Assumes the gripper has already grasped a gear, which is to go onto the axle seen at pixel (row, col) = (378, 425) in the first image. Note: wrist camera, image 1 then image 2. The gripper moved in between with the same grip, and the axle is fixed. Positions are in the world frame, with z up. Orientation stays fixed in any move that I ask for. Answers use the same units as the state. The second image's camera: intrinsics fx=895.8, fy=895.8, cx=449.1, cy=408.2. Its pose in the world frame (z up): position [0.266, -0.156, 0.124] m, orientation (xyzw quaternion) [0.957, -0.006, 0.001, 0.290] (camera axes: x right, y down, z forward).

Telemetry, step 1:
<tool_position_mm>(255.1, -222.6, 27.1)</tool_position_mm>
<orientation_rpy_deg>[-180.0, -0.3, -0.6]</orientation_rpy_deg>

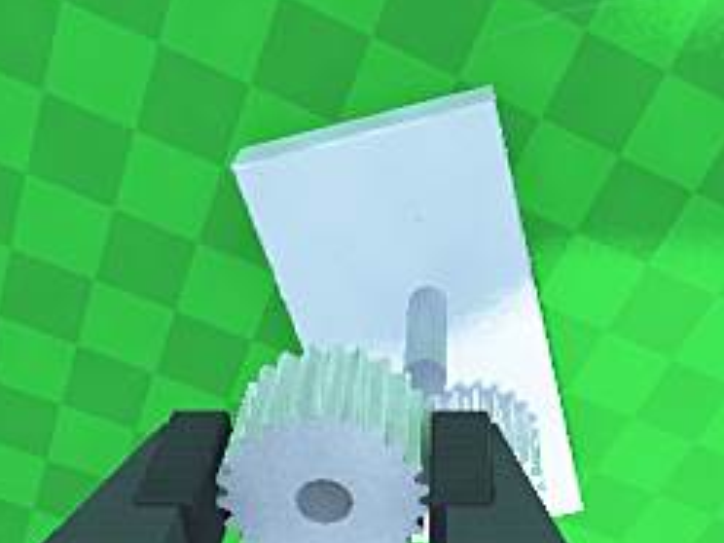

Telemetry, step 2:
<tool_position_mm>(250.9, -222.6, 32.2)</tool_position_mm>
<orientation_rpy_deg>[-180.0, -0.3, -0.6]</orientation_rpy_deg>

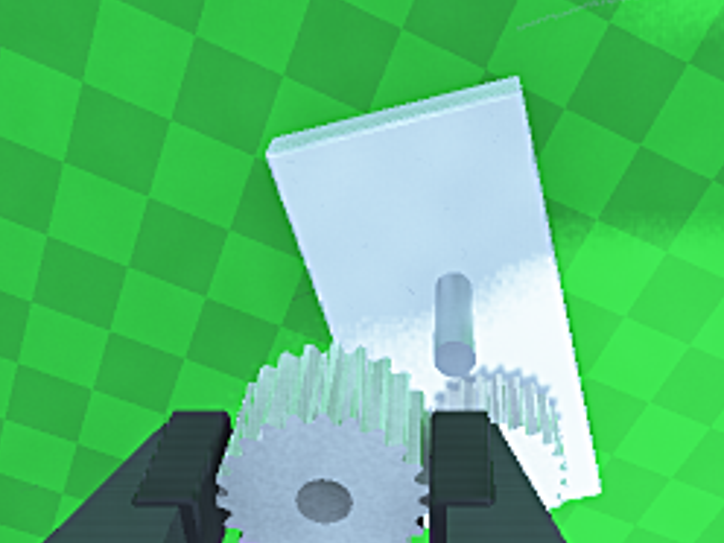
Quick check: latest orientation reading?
[-180.0, -0.3, -0.6]
